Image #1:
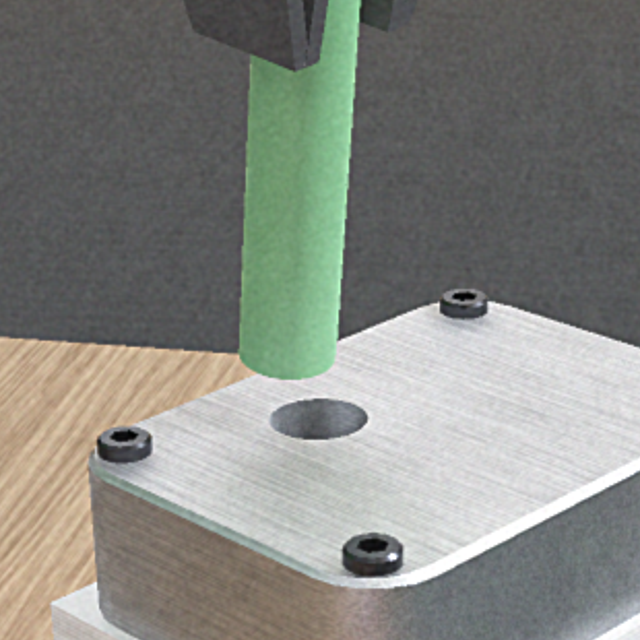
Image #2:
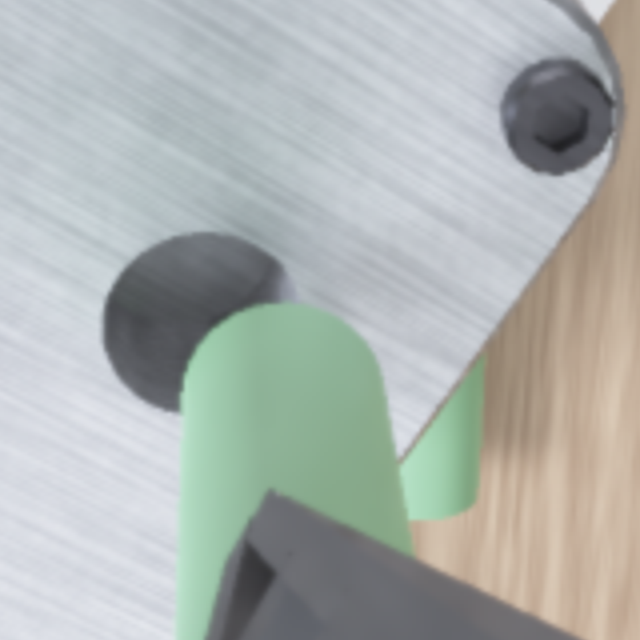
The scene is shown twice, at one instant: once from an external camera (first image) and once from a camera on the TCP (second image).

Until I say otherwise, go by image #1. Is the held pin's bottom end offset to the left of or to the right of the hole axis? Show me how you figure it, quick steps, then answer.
Leading end at (287, 354), hole at (318, 418)
Gap along the axis ≈ 7.2 mm
Pushed straight in, it lands at (289, 412)
Its miss has a component of 29.0 px to the left
Scale that way ≈ 8.74 px/mm
Offset = 29.0 / 8.74 = 3.3 mm
Answer: Left
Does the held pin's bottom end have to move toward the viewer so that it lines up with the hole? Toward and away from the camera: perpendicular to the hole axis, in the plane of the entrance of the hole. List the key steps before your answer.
Image #1: leading end at (287, 354), hole at (318, 418)
Image #2: leading end at (284, 400), hole at (202, 326)
Let g be the gap along the axis, d the offset away from image #1's camera, and s the offset to the right in image #1
s ≈ -3.3 mm
In image #1 it looks 7.4 mm out along the axis: 0.91 g + 0.41 d = 7.4
In image #2 it looks 4.9 mm out along the axis: 0.44 g + 0.9 d + 0.03 s = 4.9
Solving: g = 7.2 mm, d = 2.0 mm
Answer: Yes
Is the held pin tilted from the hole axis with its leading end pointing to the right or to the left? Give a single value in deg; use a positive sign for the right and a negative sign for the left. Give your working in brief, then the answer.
Leading end at (287, 354)
30 mm back along its center line: (300, 111)
If it were straight, that would be at (278, 97)
The difference has a component of 21.4 px to the right
At about 9.37 px/mm, that's 21.4 / 9.37 = 2.3 mm
Its rear end leans asin(2.3 / 30) = 4° that way, so its leading end points to the left
Answer: -4
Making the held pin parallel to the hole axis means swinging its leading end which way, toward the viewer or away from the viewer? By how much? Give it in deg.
8 degrees toward
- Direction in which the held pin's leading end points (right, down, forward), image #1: [-0.04, 0.83, 0.56]
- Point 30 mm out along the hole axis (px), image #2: (270, 606)
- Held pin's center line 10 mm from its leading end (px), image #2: (289, 469)
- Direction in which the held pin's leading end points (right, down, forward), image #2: [-0.07, -0.45, 0.89]
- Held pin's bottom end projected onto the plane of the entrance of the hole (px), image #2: (267, 342)
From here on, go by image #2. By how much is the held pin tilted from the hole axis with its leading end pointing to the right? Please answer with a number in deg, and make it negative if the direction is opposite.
4
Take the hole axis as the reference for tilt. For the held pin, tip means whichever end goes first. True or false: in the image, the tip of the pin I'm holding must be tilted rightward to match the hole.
False
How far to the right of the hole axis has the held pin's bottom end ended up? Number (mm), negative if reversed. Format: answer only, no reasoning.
3.3
